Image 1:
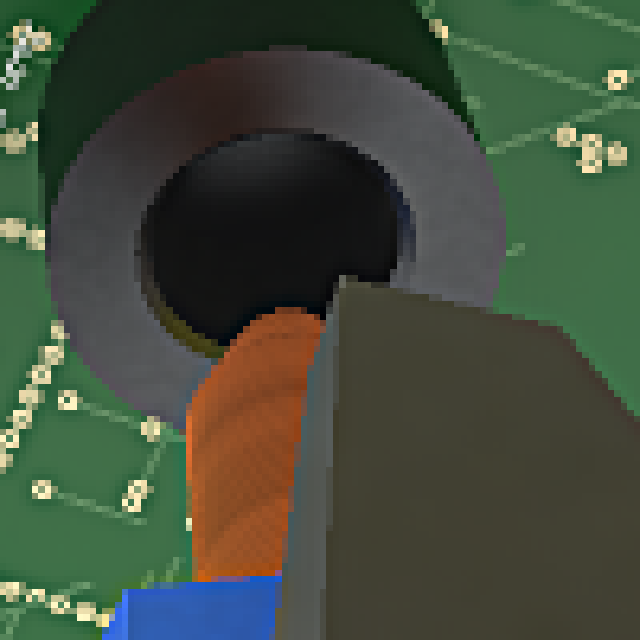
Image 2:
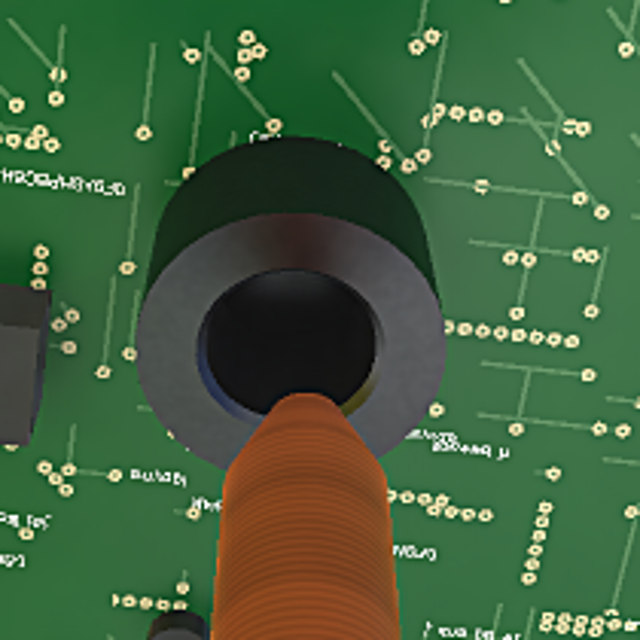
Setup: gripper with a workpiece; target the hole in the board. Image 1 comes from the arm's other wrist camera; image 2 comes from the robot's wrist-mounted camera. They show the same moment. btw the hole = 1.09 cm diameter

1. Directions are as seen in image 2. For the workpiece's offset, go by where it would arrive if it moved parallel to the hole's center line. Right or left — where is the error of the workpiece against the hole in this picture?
Right

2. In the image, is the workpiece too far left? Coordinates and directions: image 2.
No

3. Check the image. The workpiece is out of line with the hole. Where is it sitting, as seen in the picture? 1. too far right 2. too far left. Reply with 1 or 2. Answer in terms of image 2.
1

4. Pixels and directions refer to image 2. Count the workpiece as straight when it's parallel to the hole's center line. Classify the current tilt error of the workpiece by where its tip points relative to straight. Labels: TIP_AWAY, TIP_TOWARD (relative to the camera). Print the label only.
TIP_TOWARD
